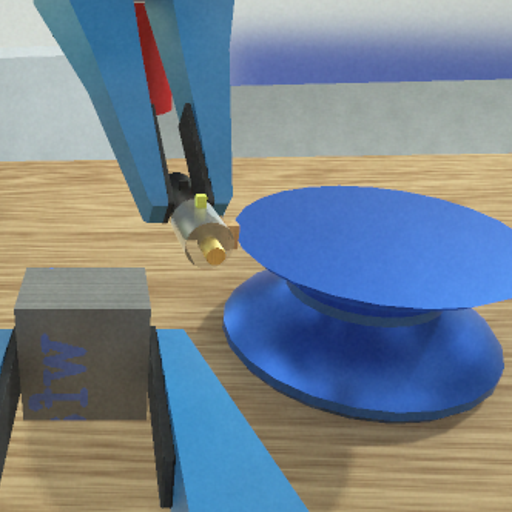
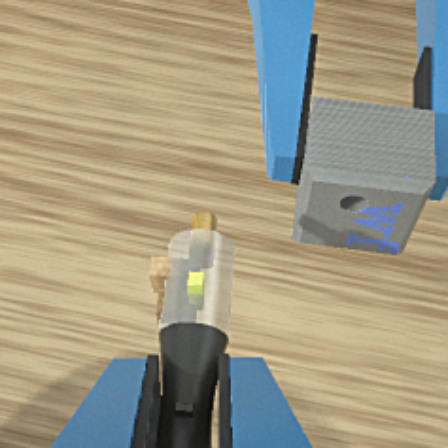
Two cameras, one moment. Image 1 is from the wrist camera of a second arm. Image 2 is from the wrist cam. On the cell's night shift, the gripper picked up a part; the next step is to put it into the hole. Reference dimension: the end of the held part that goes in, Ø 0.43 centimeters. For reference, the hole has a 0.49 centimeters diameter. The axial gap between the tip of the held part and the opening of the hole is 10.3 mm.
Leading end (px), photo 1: (216, 256)
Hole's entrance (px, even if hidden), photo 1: (94, 295)
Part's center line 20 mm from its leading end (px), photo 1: (195, 224)
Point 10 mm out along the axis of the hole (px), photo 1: (95, 274)
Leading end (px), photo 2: (205, 218)
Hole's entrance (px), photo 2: (353, 204)
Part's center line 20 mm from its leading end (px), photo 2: (195, 321)
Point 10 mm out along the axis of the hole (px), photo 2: (350, 249)
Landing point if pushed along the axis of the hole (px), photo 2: (214, 172)
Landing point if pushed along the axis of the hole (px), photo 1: (225, 277)
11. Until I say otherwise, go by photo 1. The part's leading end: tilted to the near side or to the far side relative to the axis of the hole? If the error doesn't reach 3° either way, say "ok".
ok
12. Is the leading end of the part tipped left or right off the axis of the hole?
Right
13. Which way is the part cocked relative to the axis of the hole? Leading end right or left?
Right
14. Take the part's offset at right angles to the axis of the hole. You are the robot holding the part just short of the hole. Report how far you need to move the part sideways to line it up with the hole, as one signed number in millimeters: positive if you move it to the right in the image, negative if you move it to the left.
-26.2 mm
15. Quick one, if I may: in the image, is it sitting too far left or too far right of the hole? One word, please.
right
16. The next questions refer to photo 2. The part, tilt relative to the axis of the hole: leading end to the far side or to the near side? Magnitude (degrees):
0°
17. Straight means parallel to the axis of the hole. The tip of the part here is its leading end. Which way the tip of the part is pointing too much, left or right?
It points too much to the left.
